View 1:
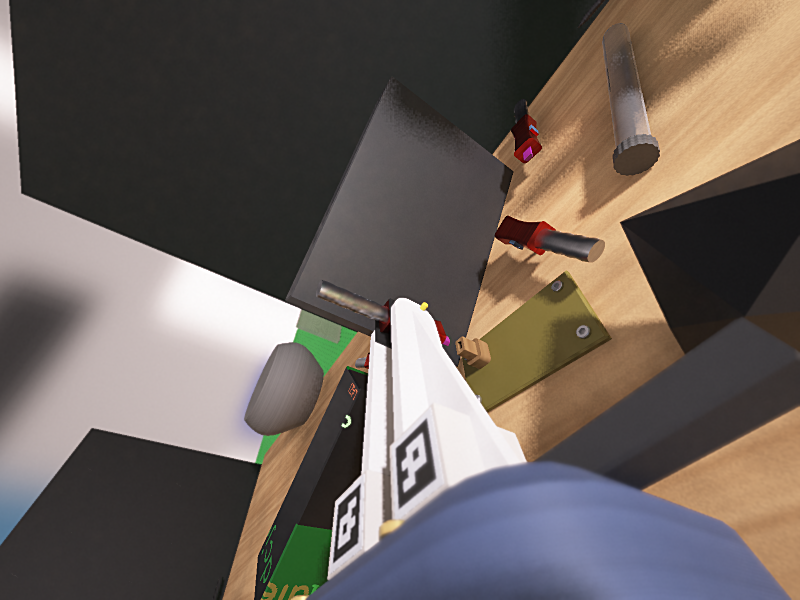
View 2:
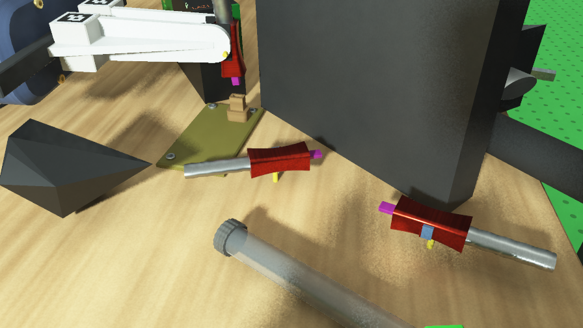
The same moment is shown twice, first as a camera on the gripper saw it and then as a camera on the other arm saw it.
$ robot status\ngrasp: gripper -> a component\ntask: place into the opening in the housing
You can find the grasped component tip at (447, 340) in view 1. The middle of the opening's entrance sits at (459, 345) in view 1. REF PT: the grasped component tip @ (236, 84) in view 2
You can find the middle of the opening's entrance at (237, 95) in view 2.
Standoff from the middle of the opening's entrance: 7 mm
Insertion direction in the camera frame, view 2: [0.01, 0.81, 0.58]
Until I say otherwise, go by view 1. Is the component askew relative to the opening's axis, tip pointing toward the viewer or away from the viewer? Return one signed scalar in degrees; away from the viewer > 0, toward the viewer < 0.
+5
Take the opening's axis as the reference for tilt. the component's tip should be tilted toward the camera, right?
yes
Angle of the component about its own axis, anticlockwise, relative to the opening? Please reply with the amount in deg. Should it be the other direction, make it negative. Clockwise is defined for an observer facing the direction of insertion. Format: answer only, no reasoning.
+10
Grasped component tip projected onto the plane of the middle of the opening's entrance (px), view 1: (459, 346)
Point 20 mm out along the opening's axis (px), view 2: (234, 60)
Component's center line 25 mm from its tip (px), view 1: (401, 322)
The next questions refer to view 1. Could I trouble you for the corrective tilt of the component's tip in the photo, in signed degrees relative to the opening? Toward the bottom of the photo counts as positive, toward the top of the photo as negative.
+2°
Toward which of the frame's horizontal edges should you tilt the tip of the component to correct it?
Toward the bottom edge
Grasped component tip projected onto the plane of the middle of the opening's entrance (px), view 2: (237, 95)
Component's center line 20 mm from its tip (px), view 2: (229, 48)
